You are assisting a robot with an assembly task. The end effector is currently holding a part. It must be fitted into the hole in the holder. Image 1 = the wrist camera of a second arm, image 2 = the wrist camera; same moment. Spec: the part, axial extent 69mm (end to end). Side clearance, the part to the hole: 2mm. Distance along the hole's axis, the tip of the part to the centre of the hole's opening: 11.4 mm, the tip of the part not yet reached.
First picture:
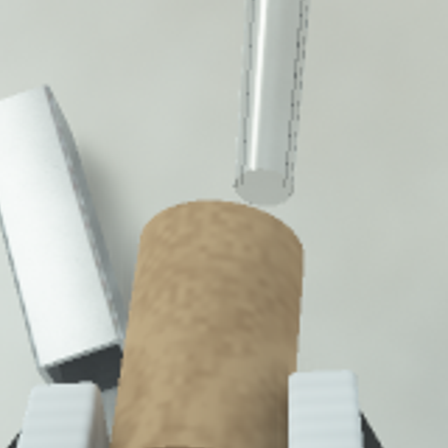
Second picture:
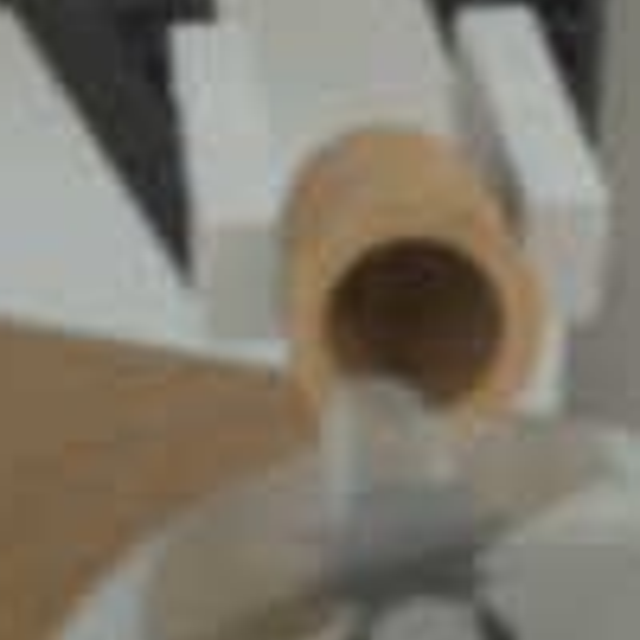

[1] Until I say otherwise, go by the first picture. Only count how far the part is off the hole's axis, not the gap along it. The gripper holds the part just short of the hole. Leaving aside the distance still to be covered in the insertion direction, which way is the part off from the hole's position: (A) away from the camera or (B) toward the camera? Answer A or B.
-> A
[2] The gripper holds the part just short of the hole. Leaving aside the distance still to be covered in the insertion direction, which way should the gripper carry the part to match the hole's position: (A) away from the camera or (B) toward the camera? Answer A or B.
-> B
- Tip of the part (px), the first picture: (263, 187)
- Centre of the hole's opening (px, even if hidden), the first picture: (222, 252)
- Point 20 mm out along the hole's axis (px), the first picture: (238, 105)
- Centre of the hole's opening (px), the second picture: (413, 326)
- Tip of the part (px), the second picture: (375, 428)
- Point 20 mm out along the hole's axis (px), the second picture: (438, 412)
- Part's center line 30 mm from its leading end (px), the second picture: (416, 610)
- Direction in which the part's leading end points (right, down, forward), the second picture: [-0.01, -0.15, 0.99]
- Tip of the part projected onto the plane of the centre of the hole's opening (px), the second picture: (366, 379)
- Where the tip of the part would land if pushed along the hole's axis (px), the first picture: (255, 272)
